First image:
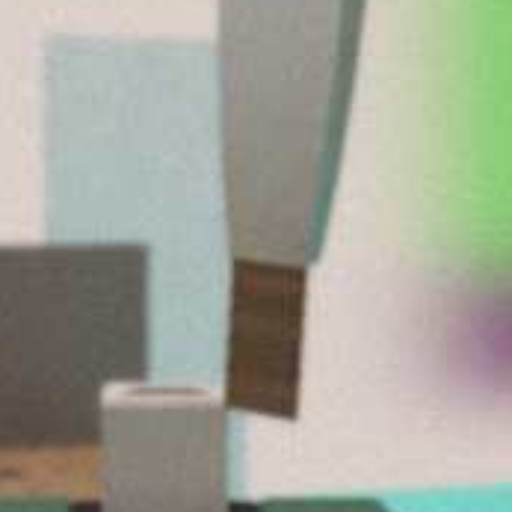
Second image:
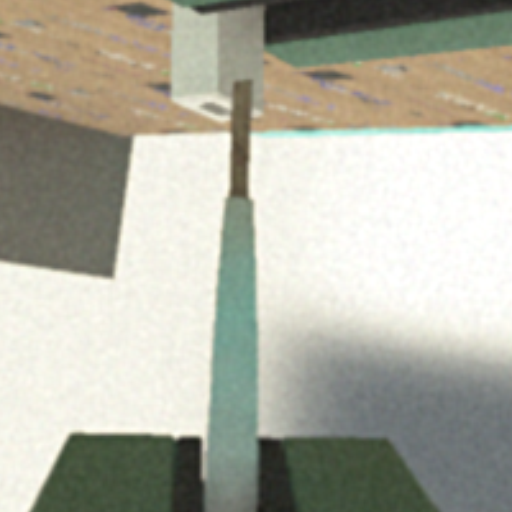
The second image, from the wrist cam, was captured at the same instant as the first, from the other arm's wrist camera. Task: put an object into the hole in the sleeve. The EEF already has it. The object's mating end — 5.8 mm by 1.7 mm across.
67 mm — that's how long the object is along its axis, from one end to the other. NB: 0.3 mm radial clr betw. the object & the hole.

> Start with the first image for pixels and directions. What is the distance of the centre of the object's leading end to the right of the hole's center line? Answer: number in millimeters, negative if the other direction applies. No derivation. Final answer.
7.2
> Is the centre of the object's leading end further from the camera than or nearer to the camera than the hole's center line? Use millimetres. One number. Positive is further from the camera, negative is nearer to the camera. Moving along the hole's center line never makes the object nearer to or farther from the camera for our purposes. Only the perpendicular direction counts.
-6.0
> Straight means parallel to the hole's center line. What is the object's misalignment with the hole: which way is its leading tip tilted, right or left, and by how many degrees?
Left, 2 degrees
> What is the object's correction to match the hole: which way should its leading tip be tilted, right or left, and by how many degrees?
Right, 2 degrees
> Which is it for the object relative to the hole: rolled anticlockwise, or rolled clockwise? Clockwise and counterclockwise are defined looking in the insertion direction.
clockwise
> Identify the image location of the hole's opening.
(164, 391)
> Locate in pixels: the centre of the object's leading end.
(264, 412)
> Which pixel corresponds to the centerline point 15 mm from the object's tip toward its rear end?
(278, 201)
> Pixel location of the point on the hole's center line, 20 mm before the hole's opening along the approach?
(166, 123)
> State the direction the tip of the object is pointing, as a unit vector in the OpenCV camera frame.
[-0.04, 0.98, 0.19]
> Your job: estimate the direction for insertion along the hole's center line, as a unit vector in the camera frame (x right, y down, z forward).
[0.00, 0.98, 0.19]
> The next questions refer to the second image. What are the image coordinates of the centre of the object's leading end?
(241, 88)
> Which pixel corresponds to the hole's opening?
(218, 110)
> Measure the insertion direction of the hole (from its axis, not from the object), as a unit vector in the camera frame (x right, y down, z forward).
[0.02, -0.99, 0.12]
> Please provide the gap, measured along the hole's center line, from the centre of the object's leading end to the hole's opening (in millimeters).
0.2 mm
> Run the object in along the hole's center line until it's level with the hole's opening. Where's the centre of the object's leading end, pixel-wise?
(241, 85)
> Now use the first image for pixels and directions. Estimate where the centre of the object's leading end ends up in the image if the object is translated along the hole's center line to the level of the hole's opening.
(264, 416)
